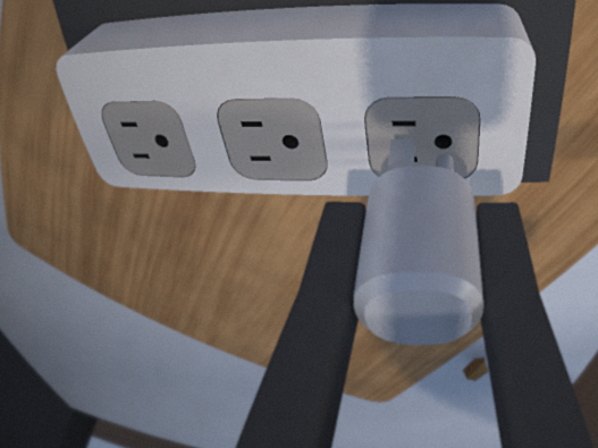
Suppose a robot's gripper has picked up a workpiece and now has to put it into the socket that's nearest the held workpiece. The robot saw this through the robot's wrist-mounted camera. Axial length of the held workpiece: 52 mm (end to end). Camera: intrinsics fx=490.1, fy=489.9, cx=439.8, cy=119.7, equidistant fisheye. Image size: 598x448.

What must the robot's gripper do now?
It's lined up and straight, so push it straight in.
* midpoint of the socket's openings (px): (422, 141)
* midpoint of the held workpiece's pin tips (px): (422, 159)
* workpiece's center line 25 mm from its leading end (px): (420, 225)
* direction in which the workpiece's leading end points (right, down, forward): [-0.01, -0.55, 0.84]
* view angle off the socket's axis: 36.0°
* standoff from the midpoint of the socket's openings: 8 mm
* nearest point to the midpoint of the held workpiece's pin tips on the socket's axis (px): (422, 159)
